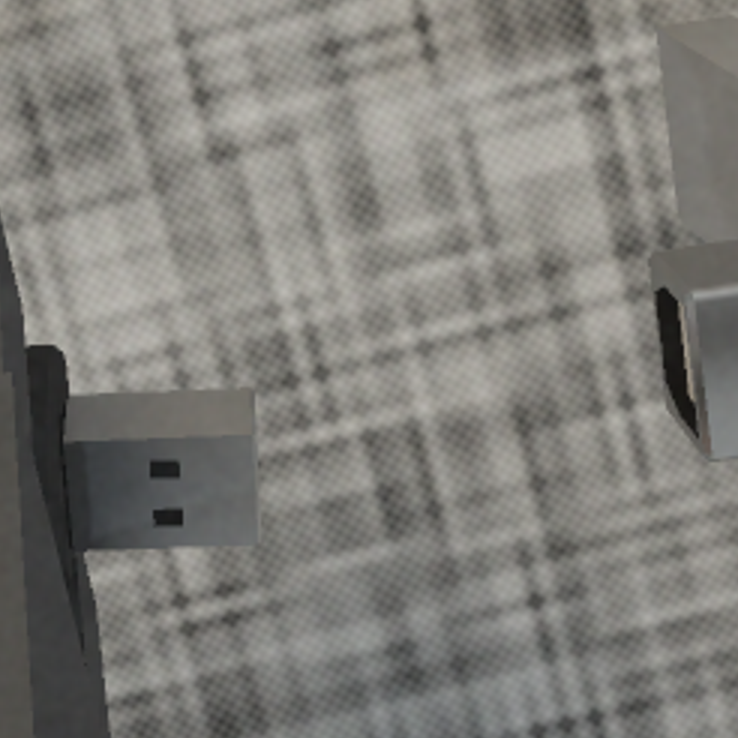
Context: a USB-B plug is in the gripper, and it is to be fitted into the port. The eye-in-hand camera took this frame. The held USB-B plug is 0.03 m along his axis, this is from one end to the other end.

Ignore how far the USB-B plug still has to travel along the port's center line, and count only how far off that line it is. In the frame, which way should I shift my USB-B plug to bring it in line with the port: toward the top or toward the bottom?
top

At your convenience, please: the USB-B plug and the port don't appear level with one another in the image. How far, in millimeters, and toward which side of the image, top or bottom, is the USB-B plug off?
Toward the bottom, 2.6 mm

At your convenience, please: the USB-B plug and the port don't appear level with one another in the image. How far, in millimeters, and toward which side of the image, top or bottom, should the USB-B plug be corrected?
Toward the top, 2.6 mm

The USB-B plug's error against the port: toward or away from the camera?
Away

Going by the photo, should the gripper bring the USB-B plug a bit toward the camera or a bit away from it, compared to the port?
A bit toward the camera, 2.1 mm.

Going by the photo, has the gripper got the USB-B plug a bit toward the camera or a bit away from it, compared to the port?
A bit away from the camera, 2.1 mm.

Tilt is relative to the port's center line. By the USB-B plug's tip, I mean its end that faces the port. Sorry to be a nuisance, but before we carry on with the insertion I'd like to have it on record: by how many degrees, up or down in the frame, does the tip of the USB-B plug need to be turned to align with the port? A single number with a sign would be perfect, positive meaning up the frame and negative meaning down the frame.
+6°
